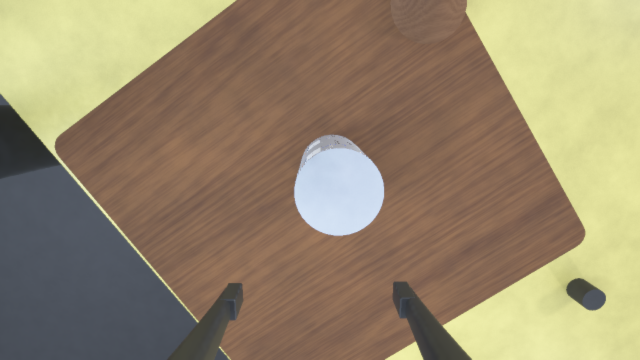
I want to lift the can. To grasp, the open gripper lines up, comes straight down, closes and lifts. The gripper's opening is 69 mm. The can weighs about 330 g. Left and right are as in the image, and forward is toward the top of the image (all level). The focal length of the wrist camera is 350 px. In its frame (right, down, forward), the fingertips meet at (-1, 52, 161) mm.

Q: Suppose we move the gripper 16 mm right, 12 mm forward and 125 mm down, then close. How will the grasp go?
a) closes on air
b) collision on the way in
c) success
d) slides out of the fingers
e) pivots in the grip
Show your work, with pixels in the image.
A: Open fingertips: (294, 197) and (380, 196)
Their height above the table: 98 mm
Way in: clear.
The fingers overlap it by 24 mm from their tips.
Width at the pads: 64 mm
Once gripped, the pads press on it about 10° from head-on.
Weight: about 330 g
Center of mass: (334, 176), 9 mm horizontally from the middle of where it's gripped
The pads can hold that.
Answer: c

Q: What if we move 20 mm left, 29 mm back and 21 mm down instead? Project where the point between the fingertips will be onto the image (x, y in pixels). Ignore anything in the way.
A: (281, 321)

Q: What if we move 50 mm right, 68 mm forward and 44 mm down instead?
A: (409, 136)

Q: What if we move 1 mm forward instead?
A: (317, 289)

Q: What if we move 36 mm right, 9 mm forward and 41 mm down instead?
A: (380, 239)

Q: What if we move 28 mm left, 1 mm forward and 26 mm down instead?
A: (264, 265)

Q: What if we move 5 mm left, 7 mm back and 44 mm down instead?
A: (308, 263)

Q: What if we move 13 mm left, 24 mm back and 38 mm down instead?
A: (295, 294)

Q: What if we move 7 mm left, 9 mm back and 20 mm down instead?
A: (304, 286)
